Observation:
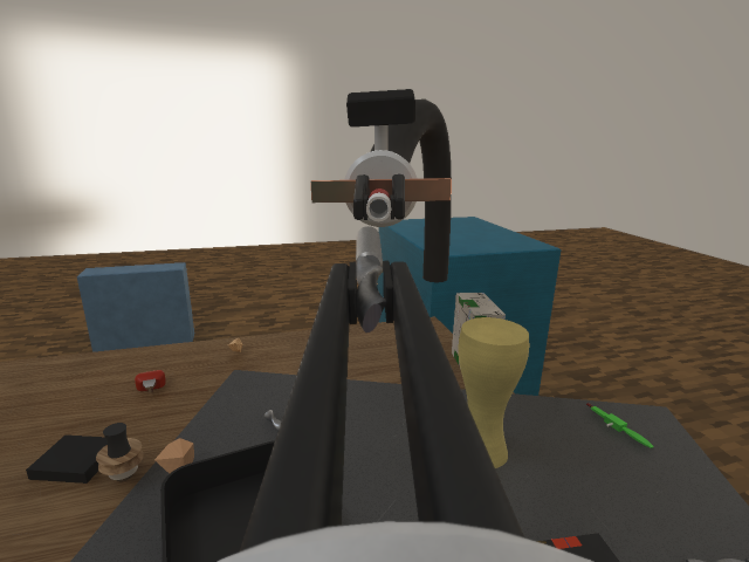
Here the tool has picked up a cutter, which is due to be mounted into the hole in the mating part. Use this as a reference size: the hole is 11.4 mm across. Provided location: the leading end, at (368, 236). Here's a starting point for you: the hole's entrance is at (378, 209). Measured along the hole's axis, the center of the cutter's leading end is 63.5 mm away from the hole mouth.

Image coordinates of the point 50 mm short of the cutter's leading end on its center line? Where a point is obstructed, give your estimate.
(370, 280)

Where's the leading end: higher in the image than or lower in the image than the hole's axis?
Lower

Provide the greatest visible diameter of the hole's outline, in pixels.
19 px

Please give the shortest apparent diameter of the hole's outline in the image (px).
19 px

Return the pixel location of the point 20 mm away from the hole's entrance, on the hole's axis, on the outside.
(378, 214)

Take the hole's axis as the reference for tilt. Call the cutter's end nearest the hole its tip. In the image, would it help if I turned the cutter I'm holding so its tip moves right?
Yes

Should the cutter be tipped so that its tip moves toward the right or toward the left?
Its tip should move toward the right.

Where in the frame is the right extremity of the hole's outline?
(388, 209)

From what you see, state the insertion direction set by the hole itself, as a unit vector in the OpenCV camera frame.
[0.02, -0.30, 0.95]

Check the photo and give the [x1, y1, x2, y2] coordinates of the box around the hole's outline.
[369, 199, 387, 218]

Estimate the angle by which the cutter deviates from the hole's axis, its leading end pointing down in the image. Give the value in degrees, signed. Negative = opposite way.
-7

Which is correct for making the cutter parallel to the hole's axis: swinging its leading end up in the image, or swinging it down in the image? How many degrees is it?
Down, 7 deg

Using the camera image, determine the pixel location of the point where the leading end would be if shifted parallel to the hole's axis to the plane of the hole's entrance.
(371, 215)
